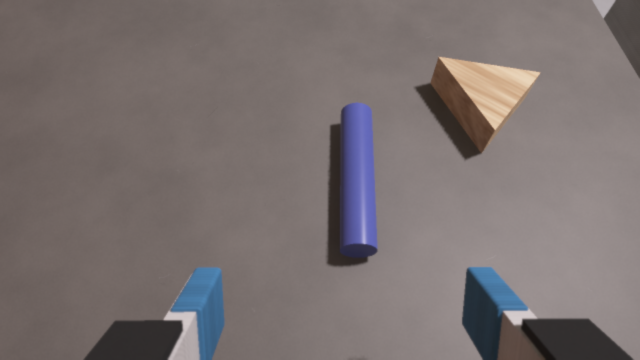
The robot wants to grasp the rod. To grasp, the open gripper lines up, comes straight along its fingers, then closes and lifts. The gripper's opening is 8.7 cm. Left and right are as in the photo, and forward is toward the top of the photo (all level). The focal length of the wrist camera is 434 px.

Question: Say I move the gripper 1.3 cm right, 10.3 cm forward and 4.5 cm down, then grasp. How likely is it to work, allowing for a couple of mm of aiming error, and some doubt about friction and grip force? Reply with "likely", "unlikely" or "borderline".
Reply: borderline

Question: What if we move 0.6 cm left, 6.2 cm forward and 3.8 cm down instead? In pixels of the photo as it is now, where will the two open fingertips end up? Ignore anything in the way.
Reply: (239, 196) and (409, 196)

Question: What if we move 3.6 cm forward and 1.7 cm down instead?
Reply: (239, 225) and (438, 225)
